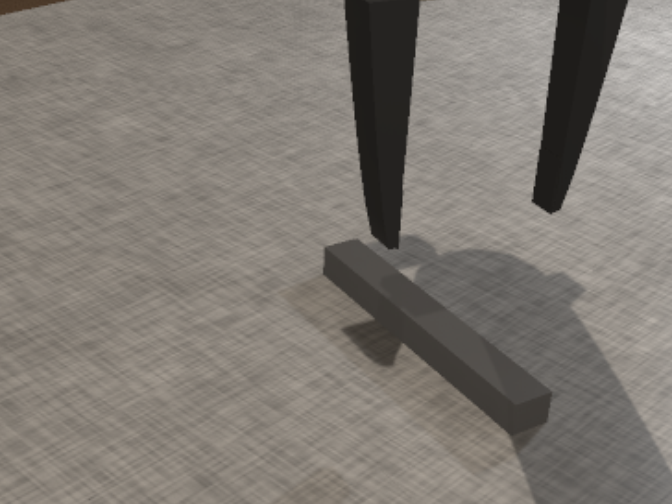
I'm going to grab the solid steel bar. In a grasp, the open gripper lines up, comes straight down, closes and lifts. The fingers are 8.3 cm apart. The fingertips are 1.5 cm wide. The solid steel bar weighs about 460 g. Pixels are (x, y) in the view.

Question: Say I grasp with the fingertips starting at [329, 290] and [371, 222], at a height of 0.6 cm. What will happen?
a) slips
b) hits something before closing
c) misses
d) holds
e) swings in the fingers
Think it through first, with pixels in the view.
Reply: Way in: clear.
The fingers overlap it by 1.1 cm from their tips.
They meet a corner or a slope.
That's too steep for friction to hold.
Answer: a
